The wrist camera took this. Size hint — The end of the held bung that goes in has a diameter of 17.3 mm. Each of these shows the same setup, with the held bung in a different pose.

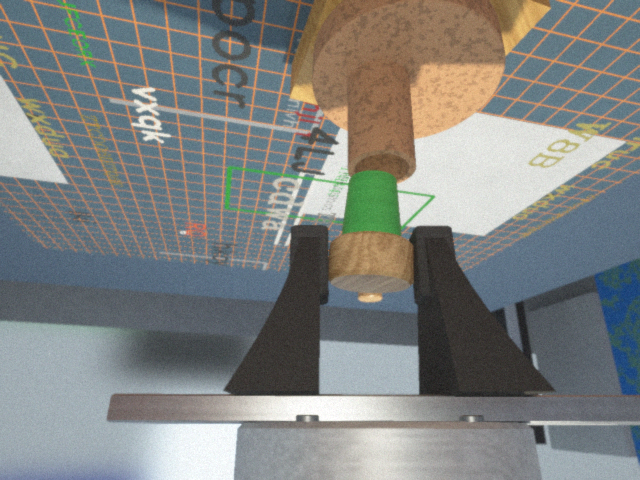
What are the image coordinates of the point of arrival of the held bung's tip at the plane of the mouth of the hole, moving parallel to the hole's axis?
(372, 159)

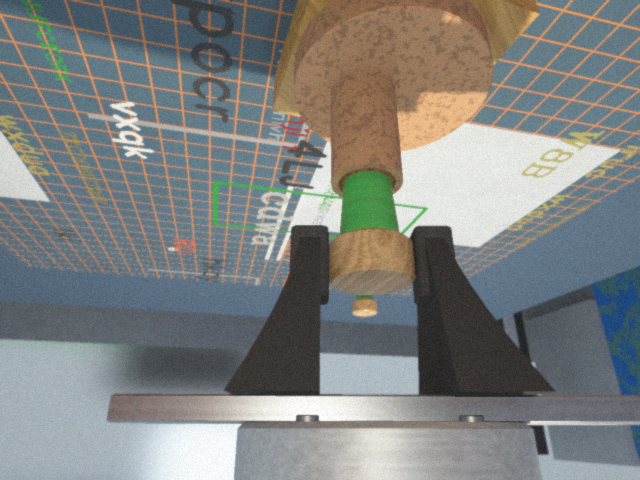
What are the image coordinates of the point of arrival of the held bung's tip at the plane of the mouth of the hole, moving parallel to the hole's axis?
(366, 184)

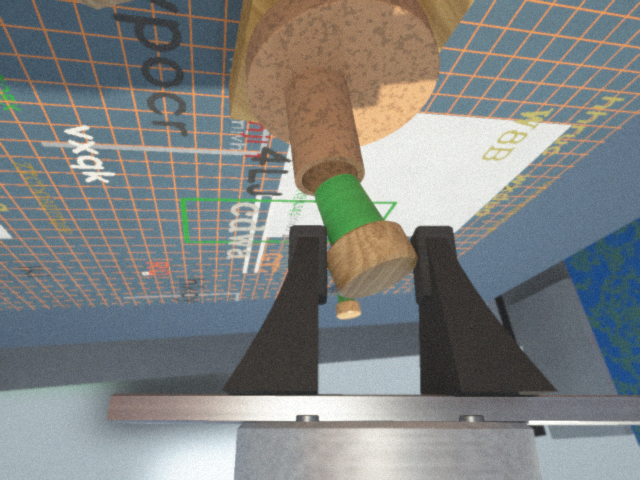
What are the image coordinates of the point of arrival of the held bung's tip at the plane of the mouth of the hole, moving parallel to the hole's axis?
(334, 179)

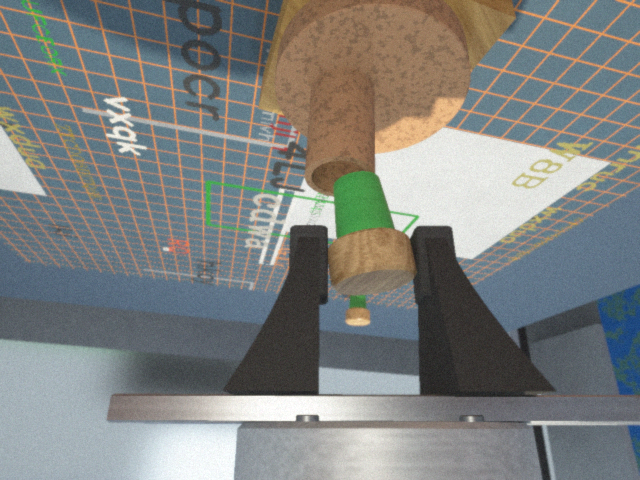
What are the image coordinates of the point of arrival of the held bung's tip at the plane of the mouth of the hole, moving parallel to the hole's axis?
(356, 177)
